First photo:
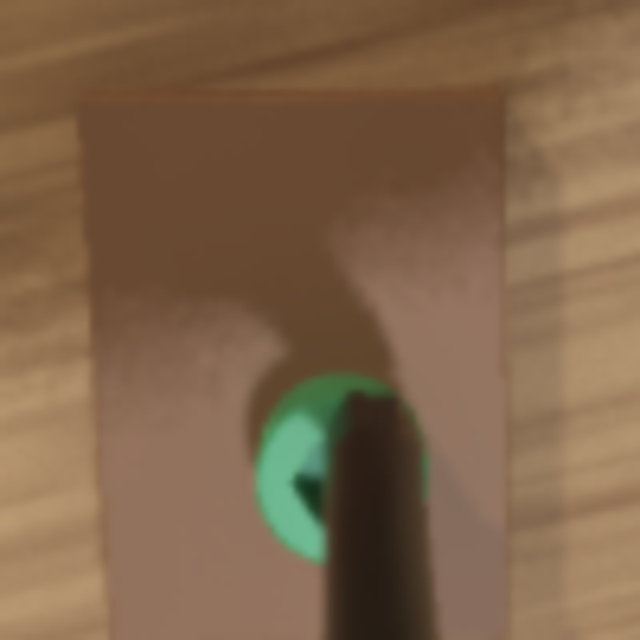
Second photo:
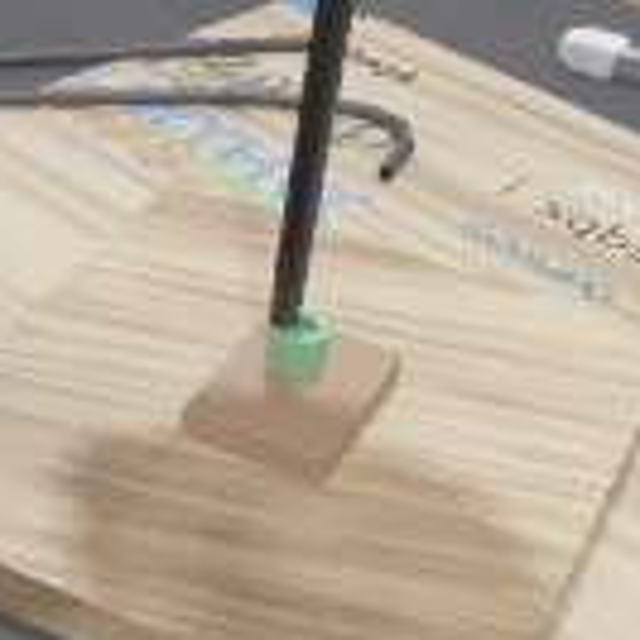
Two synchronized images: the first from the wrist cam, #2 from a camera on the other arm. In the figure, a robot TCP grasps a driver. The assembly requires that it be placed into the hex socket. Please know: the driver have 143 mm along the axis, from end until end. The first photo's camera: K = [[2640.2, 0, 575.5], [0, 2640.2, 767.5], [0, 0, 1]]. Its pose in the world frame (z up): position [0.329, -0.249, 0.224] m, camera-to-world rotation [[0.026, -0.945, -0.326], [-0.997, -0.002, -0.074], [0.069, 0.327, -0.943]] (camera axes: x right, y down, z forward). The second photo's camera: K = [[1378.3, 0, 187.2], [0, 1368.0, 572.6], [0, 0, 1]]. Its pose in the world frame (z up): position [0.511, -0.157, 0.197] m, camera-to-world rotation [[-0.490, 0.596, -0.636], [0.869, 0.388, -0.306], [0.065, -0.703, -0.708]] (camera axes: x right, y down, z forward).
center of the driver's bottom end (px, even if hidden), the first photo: x=371, y=430
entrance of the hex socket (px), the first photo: x=342, y=483
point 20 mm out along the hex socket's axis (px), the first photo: x=337, y=550
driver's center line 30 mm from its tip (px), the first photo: x=378, y=575
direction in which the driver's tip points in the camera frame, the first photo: [-0.08, -0.42, 0.90]
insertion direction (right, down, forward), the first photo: [-0.07, -0.33, 0.94]
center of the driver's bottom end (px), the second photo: x=282, y=322
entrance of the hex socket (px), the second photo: x=300, y=323
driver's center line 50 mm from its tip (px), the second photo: x=321, y=84
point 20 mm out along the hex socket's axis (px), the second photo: x=312, y=241
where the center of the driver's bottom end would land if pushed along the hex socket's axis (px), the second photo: x=281, y=330
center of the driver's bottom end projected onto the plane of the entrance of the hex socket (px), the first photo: x=371, y=424
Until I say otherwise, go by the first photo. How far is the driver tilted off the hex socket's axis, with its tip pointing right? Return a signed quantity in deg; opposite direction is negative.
-1
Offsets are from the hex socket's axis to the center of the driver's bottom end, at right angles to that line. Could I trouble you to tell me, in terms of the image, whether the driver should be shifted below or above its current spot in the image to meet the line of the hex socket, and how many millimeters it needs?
Below, 4.4 mm
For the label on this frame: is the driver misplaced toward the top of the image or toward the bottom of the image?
Top
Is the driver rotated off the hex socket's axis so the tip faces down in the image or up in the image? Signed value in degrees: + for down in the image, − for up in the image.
-6
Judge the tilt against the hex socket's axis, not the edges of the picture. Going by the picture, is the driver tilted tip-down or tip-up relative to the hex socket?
tip-up
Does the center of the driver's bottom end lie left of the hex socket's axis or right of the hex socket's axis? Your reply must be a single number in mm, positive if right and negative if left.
2.3
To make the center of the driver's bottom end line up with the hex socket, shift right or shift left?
left
